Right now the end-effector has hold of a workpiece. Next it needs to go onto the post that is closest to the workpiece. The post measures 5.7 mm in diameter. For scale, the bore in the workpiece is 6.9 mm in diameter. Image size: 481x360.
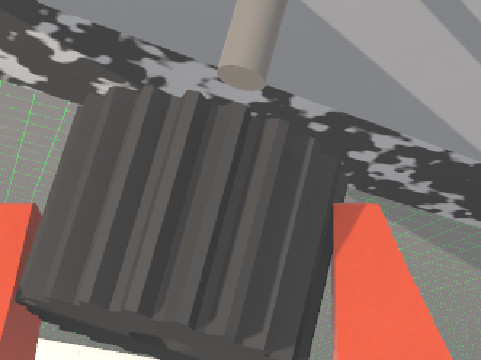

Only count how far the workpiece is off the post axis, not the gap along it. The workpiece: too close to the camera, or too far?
Too close

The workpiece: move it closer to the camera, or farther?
Farther

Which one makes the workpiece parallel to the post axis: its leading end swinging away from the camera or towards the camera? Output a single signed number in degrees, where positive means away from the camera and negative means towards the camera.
0
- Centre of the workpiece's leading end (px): (213, 154)
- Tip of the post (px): (241, 78)
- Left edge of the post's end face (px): (216, 71)
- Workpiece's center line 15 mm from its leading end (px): (176, 290)
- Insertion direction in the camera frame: [0.23, -0.93, 0.27]
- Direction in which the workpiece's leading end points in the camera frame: [0.22, -0.94, 0.27]
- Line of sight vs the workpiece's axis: 70°

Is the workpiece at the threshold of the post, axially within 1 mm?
No
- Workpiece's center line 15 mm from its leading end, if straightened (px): (175, 290)
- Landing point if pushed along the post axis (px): (240, 58)
